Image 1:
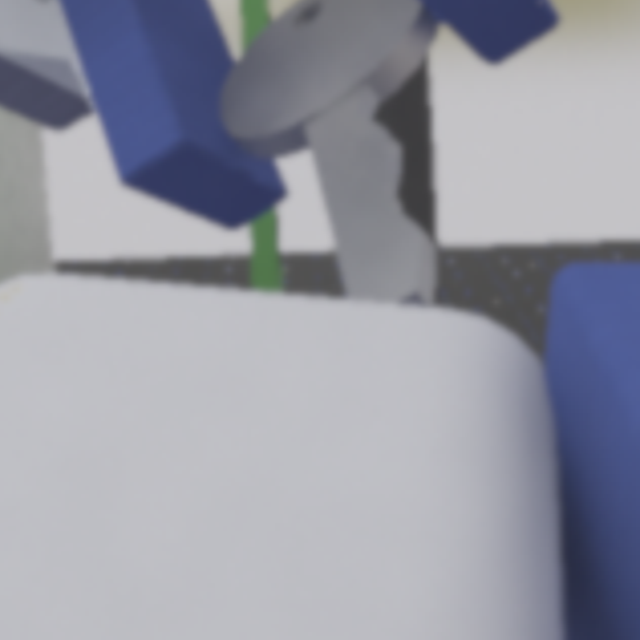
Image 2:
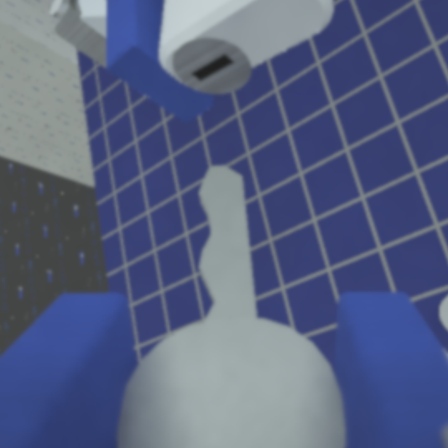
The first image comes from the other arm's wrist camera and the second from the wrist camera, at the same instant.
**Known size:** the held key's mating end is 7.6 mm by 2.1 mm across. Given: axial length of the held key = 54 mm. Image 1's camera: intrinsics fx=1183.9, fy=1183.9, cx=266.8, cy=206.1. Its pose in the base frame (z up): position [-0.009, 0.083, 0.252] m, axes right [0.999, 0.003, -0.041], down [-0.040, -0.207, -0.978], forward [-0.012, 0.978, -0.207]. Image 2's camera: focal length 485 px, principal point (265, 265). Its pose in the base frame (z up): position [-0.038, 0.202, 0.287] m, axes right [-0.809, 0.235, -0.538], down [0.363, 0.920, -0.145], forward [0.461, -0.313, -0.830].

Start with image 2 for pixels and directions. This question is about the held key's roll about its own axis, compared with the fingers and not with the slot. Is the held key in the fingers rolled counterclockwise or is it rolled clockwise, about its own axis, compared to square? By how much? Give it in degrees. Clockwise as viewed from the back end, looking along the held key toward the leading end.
counterclockwise, 1°
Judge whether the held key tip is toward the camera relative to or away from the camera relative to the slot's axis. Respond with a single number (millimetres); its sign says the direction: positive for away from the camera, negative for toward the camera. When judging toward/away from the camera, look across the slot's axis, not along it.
1.2
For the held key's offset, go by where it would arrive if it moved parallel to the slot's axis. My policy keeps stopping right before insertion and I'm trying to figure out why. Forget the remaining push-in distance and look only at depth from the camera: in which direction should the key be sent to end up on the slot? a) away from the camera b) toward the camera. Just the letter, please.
b
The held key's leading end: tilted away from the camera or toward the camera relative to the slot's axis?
away
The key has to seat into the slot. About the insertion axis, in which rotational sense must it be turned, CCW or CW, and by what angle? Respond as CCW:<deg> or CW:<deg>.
CCW:36
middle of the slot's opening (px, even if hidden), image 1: (388, 430)
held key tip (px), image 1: (409, 309)
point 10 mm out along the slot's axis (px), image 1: (406, 343)
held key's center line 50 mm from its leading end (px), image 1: (315, 19)
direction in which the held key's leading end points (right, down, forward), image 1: [0.09, 0.53, -0.84]
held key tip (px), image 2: (217, 170)
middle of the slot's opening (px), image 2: (212, 67)
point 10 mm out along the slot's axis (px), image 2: (209, 116)
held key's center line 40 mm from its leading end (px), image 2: (231, 406)
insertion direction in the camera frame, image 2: [0.02, -0.94, 0.33]
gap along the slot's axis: 19.4 mm
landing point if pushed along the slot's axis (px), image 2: (223, 73)
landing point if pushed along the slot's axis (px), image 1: (375, 465)
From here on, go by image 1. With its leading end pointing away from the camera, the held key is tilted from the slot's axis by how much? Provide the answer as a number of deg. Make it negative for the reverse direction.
9
